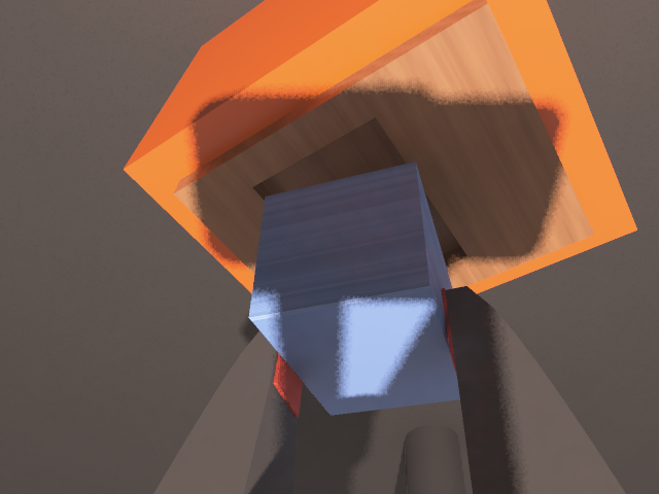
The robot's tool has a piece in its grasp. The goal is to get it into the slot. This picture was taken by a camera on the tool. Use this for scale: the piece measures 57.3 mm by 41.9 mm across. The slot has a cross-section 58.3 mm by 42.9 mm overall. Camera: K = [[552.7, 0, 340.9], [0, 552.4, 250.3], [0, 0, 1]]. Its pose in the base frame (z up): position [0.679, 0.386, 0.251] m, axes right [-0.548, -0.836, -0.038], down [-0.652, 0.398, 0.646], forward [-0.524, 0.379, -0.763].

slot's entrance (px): [364, 223]
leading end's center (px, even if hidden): [367, 244]
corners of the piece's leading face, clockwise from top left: [268, 196], [413, 162], [449, 284], [333, 304]
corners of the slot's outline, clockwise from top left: [252, 187], [375, 117], [467, 256], [356, 304]
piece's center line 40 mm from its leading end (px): [370, 363]
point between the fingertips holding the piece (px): [369, 322]
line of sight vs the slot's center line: 37°
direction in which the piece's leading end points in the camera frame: [0.01, -0.77, 0.63]
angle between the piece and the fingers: 11°
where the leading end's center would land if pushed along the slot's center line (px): [367, 227]
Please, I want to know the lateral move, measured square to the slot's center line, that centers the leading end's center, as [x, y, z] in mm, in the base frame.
[1.9, -0.1, 0.0]
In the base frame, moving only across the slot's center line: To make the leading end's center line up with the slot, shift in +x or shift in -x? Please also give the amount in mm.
+x, 1.9 mm
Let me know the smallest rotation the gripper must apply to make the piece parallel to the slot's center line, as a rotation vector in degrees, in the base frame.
[4, 10, 0]
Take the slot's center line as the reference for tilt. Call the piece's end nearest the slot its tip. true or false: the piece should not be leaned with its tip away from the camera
false
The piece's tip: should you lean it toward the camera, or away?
away
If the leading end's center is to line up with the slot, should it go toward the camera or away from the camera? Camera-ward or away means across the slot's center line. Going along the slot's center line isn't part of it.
toward
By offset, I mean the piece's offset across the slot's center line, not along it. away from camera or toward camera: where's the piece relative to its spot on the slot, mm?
away from camera, 1.7 mm
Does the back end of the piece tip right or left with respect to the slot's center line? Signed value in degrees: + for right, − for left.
1
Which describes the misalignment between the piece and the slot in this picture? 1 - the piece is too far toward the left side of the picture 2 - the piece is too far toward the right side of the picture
2
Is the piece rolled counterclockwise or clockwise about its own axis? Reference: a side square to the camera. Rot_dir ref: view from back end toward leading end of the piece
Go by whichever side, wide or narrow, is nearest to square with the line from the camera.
counterclockwise
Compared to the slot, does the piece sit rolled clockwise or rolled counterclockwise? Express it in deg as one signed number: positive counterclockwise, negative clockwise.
-16
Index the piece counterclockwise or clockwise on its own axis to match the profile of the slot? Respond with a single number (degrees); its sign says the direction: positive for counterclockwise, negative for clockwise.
16
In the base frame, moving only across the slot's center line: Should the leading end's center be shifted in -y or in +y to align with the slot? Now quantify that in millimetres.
-y, 0.1 mm
